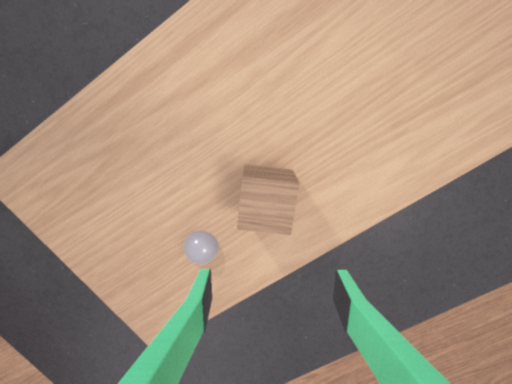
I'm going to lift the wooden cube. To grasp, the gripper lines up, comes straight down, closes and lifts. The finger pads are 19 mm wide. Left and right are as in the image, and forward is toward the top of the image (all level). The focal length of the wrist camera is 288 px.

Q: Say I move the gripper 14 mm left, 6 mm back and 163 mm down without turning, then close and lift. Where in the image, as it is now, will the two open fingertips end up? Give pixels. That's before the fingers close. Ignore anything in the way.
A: (220, 196) and (282, 197)

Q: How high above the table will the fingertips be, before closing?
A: 35 mm

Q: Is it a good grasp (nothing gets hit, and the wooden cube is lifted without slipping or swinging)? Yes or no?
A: No

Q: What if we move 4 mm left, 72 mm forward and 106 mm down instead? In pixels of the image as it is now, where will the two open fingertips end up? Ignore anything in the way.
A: (221, 129) and (303, 130)

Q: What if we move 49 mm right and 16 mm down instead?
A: (297, 267) and (408, 268)

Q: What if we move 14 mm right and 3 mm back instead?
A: (236, 288) and (358, 289)

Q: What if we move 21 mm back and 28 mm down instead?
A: (219, 284) and (320, 285)

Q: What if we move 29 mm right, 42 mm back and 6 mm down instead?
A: (263, 335) and (373, 336)

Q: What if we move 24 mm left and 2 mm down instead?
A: (168, 281) and (289, 282)

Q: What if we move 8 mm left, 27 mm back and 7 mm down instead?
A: (201, 314) and (313, 315)

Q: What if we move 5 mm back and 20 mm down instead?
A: (216, 270) and (325, 271)
